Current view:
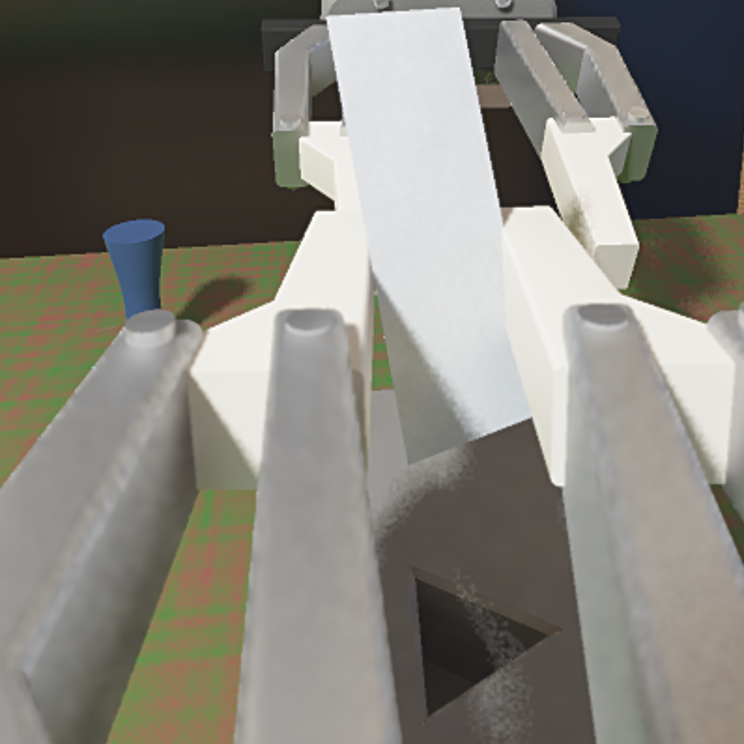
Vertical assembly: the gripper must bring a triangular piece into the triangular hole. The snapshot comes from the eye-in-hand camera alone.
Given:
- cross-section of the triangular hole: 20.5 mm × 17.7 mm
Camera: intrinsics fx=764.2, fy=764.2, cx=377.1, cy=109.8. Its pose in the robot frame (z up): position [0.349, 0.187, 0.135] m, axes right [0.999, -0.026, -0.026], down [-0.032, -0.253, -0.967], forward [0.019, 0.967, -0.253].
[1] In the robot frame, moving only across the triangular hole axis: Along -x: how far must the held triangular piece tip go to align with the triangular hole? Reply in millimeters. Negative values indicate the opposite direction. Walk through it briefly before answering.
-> Move right ≈ 1.5 mm, along [0.99, -0.13, 0.00]
Move farther from the camera ≈ -2.6 mm, along [0.13, 0.99, 0.00]
x: 1.5 × 0.99 + -2.6 × 0.13 = 1.1 mm
Answer: -1.1
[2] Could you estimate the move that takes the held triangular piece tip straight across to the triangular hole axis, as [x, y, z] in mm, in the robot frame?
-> [1.1, -2.7, 0.0]
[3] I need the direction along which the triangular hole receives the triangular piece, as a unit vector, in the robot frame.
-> [0.00, 0.00, -1.00]
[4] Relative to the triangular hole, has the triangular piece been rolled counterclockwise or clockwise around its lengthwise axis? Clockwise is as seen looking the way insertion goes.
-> clockwise
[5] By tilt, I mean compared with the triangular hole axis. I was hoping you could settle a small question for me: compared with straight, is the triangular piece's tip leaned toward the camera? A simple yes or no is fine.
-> Yes
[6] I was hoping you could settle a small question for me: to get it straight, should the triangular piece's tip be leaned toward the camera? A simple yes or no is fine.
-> No
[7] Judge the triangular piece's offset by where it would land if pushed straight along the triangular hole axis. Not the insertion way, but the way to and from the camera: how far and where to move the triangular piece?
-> 2.6 mm closer to the camera
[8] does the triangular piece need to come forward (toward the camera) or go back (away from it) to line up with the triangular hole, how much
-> forward, 2.6 mm
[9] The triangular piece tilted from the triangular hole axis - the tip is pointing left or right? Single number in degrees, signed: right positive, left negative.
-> 11
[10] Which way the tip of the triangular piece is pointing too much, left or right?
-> It points too much to the right.
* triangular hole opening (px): (463, 633)
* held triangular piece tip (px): (452, 428)
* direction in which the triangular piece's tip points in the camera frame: [0.18, 0.98, -0.09]
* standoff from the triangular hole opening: 30.5 mm
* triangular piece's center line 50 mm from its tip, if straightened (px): (452, 49)
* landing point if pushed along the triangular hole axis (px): (452, 616)
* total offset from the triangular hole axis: 3.0 mm
